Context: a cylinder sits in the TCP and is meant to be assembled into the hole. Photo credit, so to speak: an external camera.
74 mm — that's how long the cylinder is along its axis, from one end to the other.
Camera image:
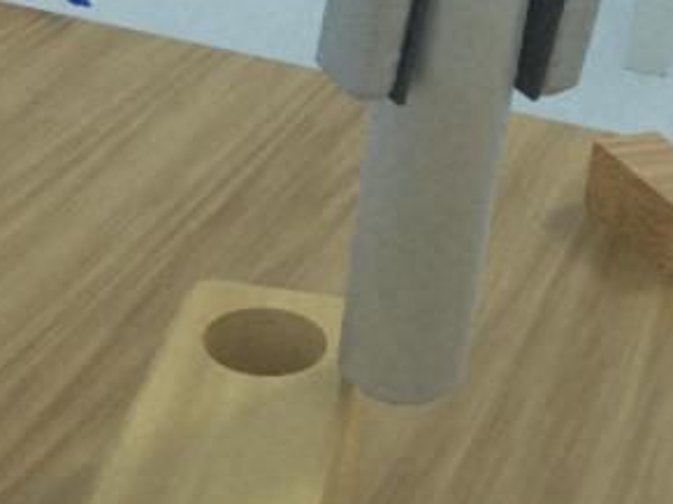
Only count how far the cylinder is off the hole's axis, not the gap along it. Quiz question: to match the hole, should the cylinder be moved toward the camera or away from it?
Away from it
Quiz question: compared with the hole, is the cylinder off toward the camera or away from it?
Toward it
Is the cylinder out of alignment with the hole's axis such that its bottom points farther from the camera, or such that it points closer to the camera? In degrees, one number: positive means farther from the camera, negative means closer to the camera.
-1
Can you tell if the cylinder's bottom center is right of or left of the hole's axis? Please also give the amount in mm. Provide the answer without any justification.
21 mm right
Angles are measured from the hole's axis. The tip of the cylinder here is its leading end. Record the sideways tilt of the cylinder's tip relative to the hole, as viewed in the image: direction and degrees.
Left, 2°
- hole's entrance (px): [265, 340]
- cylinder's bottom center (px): [398, 376]
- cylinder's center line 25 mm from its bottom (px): [420, 229]
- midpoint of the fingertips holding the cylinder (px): [446, 85]
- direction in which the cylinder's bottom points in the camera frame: [-0.09, 0.87, 0.48]
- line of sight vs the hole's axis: 57 deg
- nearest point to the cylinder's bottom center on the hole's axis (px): [265, 335]
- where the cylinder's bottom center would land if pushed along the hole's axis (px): [398, 381]
